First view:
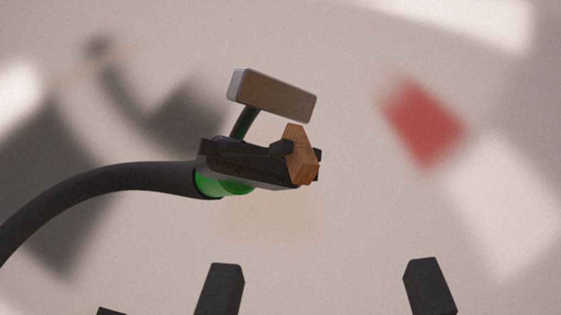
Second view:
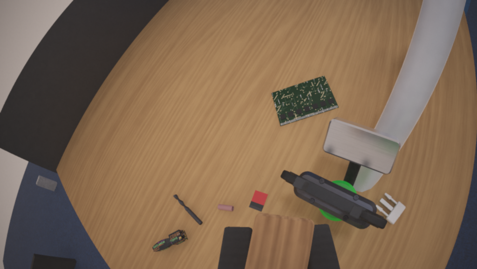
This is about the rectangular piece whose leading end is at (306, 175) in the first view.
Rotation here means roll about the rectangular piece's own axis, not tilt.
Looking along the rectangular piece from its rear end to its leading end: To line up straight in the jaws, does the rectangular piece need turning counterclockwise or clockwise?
counterclockwise
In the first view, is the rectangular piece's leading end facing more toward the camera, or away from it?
toward
